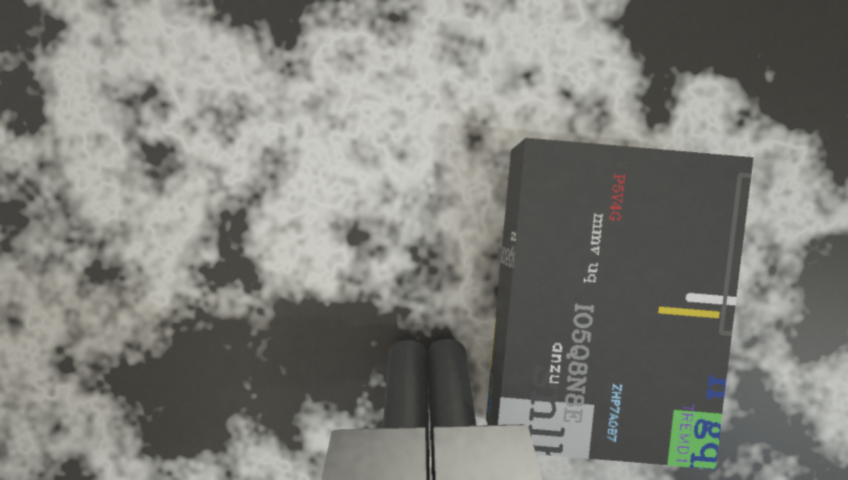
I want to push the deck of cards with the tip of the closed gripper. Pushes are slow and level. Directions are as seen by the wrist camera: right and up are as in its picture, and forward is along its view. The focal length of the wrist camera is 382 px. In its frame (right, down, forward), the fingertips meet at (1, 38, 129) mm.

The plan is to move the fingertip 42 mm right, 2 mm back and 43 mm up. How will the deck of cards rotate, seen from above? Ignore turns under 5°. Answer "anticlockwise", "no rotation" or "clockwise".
clockwise
